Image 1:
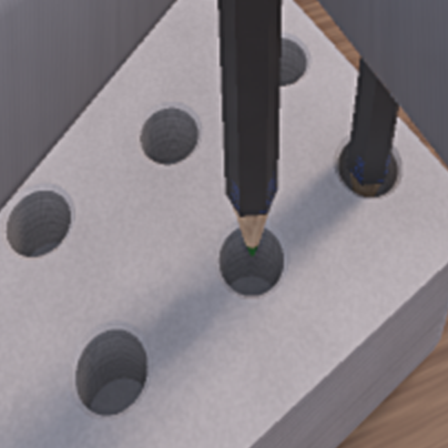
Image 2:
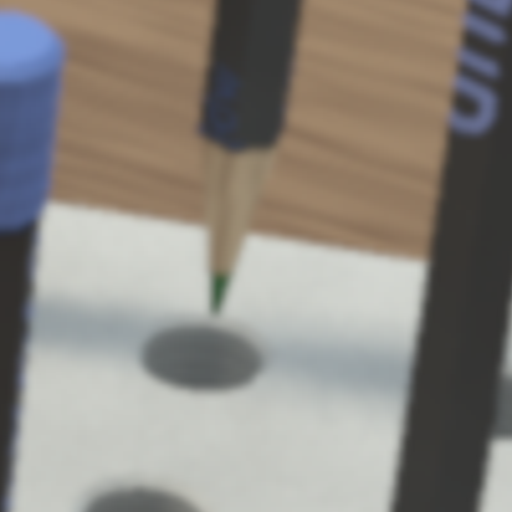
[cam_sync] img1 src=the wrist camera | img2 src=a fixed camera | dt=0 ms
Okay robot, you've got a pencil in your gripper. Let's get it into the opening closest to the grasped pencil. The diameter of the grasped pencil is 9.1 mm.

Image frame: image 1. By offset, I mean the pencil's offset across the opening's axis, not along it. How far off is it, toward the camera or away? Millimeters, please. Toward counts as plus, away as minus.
+1.3 mm

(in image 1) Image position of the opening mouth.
(251, 257)

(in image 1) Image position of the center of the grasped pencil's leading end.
(252, 253)

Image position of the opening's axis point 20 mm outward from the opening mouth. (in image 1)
(252, 201)

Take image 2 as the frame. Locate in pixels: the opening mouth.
(201, 351)

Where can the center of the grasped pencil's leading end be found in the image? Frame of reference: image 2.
(215, 312)

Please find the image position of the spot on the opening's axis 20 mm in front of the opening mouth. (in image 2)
(223, 182)

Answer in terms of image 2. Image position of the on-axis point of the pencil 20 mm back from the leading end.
(239, 142)

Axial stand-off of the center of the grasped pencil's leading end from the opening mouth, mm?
4.2 mm

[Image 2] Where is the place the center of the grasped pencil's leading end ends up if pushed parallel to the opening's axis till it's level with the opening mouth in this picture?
(211, 346)

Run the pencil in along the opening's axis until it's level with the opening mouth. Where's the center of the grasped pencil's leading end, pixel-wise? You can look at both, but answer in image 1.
(252, 264)
